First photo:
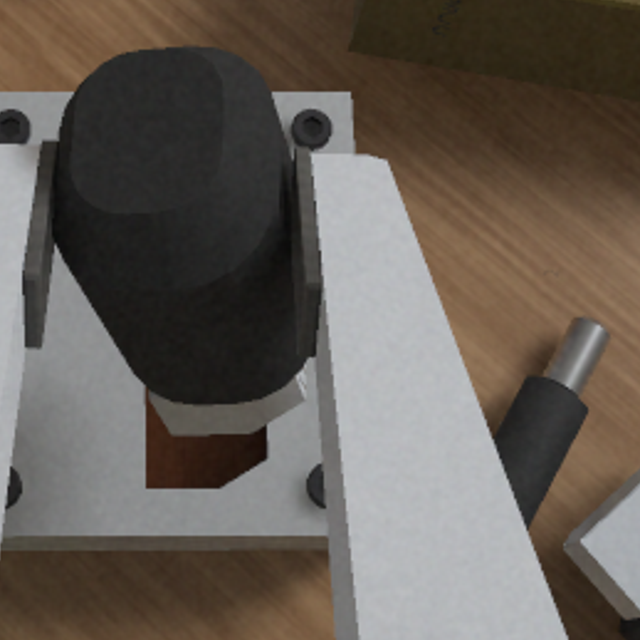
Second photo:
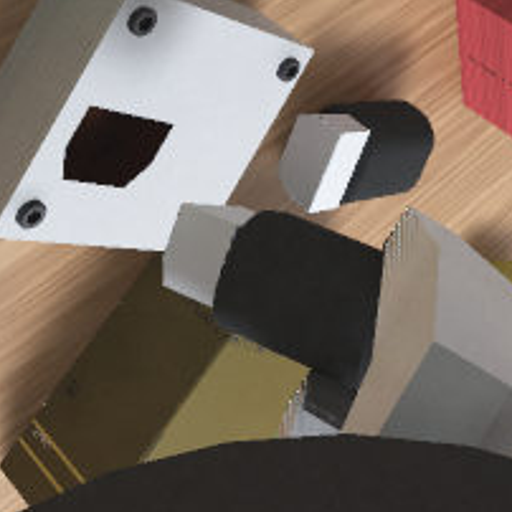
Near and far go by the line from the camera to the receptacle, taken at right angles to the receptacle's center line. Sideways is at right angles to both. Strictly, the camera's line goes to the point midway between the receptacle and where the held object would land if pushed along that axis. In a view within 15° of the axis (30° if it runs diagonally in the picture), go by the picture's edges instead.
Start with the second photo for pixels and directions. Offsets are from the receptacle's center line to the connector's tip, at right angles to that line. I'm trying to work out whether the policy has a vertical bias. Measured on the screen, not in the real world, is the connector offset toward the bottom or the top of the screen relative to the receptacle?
Bottom
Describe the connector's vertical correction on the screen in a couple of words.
Move it up
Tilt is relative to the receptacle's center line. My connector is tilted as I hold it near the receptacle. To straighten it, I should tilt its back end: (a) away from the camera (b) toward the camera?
b
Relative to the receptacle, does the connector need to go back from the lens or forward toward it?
Forward toward the lens, 2.2 mm.
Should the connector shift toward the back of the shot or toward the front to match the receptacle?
Toward the front
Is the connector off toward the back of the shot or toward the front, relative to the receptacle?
Toward the back
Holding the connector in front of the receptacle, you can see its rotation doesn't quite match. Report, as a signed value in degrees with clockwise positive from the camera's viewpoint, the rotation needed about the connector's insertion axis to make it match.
-2 degrees
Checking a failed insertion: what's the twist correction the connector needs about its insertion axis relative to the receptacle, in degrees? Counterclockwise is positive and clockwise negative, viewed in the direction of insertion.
2°
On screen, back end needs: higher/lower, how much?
Lower, 17°
